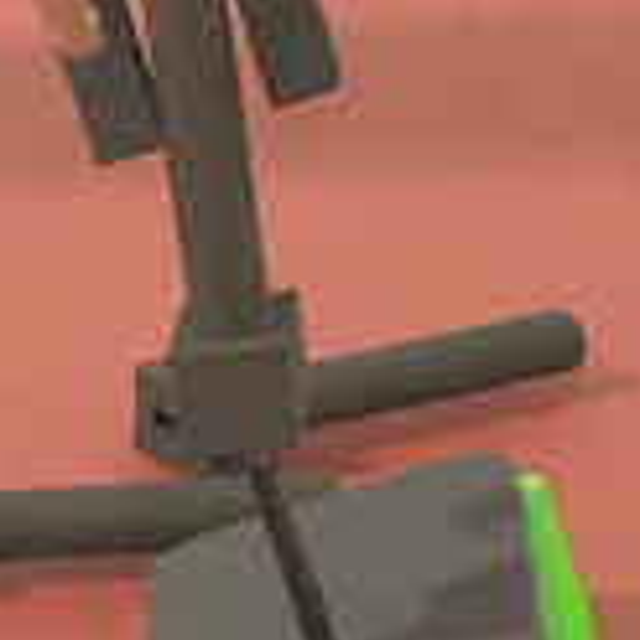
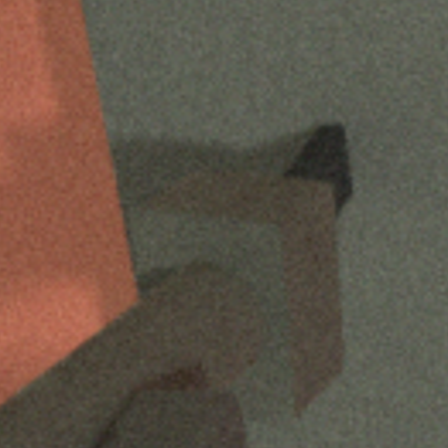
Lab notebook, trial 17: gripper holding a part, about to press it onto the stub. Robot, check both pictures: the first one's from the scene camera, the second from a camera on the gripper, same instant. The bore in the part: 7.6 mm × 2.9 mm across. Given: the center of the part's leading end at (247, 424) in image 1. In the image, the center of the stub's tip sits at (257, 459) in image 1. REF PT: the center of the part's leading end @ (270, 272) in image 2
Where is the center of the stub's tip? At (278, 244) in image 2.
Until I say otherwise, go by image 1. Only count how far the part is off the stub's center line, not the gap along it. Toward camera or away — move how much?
1 mm toward the camera.

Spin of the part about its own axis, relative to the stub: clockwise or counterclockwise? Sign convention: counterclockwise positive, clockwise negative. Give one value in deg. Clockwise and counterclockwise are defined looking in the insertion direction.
-5

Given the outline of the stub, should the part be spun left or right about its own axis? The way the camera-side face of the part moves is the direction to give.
right
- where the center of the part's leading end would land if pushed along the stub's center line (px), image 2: (280, 258)
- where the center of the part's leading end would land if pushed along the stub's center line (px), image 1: (258, 454)
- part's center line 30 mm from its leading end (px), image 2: (86, 426)

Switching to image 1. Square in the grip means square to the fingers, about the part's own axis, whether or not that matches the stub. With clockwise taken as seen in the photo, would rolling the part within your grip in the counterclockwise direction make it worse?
No

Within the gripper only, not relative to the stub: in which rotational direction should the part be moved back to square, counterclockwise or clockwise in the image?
Counterclockwise
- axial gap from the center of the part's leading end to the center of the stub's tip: 3 mm

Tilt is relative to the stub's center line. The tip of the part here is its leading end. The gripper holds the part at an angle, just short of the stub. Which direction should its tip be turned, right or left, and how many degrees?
Right, 10 degrees

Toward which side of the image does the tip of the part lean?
Left
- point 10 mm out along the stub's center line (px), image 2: (249, 286)

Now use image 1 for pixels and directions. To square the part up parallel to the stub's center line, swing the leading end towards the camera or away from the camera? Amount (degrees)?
towards, 1°

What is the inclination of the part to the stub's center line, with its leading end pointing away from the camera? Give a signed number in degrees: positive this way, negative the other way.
1
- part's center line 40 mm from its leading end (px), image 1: (189, 31)
